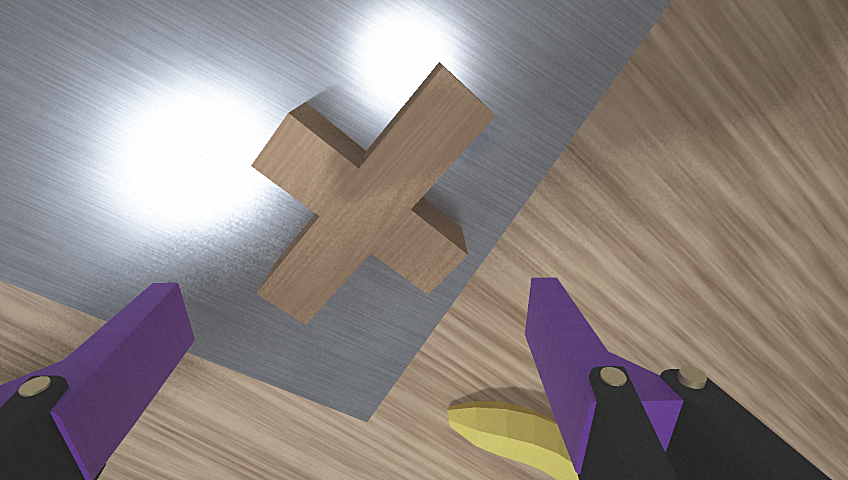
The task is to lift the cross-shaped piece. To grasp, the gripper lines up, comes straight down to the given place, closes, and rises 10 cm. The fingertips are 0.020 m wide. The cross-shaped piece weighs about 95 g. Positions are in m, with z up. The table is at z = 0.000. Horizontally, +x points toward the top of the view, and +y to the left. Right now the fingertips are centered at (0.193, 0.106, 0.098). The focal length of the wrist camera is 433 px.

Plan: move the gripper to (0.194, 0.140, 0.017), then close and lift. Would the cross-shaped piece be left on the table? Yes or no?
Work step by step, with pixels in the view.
Open fingertips: (196, 206) and (412, 203)
Their height above the table: 0.017 m
Way in: a finger hits the cross-shaped piece at (412, 234).
Answer: Yes

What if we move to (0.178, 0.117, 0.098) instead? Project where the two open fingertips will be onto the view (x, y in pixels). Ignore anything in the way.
(162, 353) and (487, 348)

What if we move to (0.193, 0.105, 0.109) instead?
(170, 338) and (542, 332)

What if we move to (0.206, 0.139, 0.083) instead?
(89, 248) and (414, 244)

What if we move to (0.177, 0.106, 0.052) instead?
(251, 276) and (496, 273)
